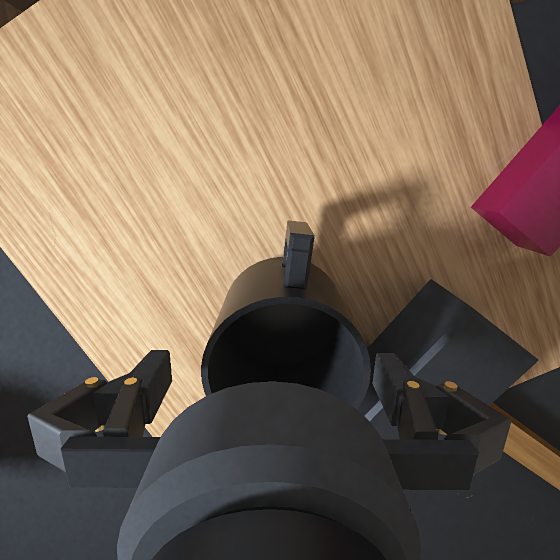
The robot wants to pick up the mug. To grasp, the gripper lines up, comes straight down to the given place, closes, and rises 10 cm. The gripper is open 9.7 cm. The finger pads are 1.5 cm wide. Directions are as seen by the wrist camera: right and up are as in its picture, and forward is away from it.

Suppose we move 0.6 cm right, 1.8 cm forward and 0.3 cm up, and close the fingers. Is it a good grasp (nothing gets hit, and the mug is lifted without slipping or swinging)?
Yes.

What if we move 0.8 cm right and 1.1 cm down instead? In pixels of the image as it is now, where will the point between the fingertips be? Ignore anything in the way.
(289, 389)

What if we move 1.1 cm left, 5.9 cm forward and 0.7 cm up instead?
(258, 333)

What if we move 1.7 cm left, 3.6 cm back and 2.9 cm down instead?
(225, 470)

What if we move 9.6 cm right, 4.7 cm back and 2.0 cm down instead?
(552, 461)
